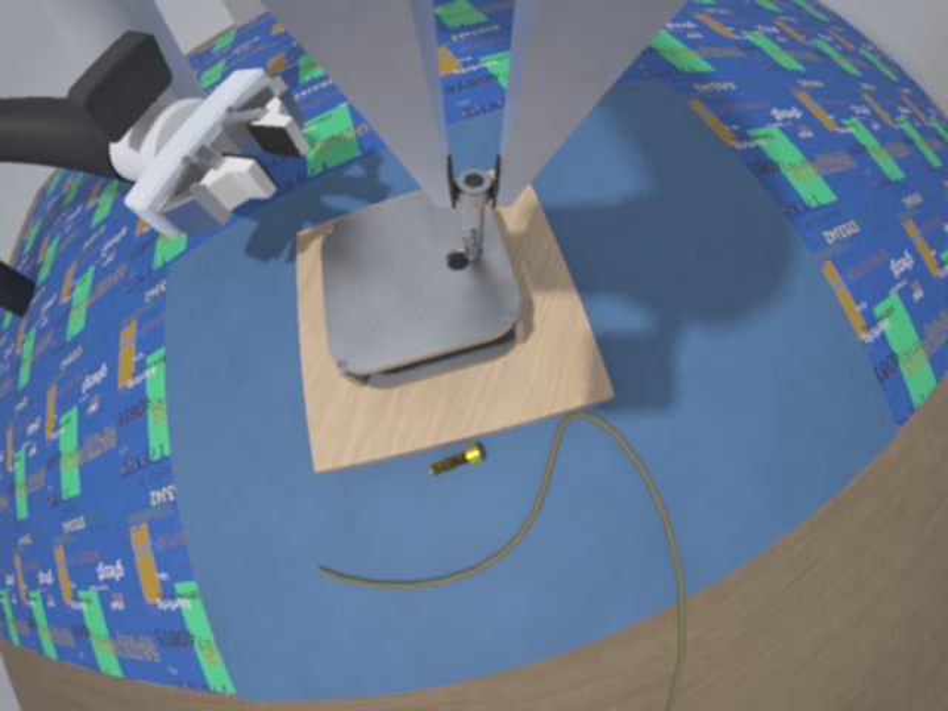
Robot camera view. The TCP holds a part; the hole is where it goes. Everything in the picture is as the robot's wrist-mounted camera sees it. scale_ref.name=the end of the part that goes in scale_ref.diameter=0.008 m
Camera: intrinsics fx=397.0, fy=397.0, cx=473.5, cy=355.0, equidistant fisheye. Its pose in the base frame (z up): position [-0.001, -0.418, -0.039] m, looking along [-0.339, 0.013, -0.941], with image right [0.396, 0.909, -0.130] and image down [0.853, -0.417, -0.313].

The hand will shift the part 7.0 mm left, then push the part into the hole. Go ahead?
Not yet. Tilt the part's top 7 degrees left and 3 degrees away from the camera, pivoting on its leading end. Then make that move, and guide it straight in.
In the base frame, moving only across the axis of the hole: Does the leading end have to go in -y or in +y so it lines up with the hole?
-y
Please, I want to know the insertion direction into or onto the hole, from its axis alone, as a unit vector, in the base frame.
[0.00, 0.00, -1.00]
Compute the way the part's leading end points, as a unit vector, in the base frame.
[-0.08, -0.12, -0.99]
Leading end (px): (473, 251)
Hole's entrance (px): (457, 259)
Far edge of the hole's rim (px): (455, 250)
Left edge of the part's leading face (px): (464, 253)
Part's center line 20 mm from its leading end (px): (473, 223)
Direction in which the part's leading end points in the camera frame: [-0.01, 0.29, 0.96]
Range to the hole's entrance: 16.7 cm
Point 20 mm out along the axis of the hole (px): (449, 231)
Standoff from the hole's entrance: 2.6 mm
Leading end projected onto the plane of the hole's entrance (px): (474, 254)
